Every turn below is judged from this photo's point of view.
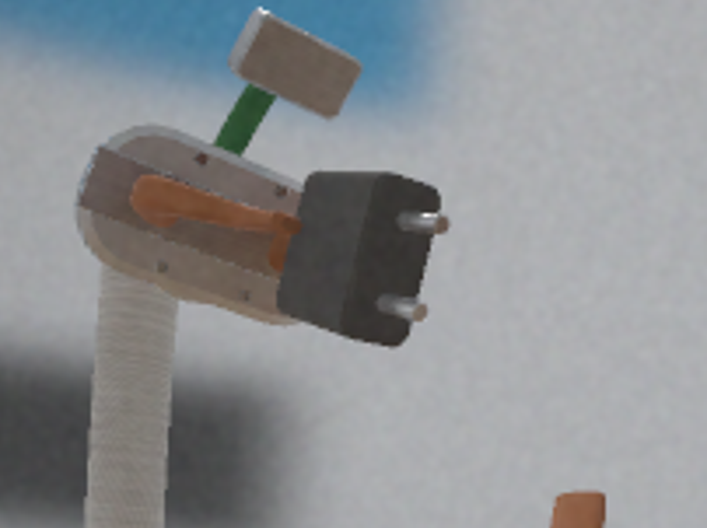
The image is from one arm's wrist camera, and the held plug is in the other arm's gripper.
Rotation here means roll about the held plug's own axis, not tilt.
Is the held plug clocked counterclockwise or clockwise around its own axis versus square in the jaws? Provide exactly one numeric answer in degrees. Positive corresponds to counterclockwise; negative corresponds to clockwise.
6
